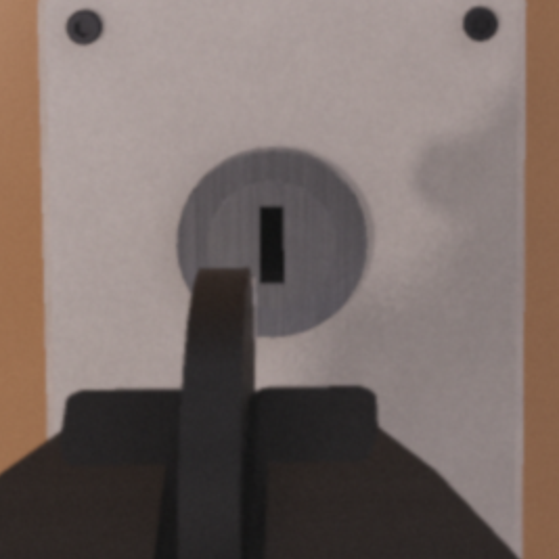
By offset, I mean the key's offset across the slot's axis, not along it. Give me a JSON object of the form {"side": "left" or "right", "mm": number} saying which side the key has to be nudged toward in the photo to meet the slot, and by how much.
{"side": "right", "mm": 2.3}

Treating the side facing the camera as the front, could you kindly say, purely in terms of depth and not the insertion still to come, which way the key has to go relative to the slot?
Toward the back
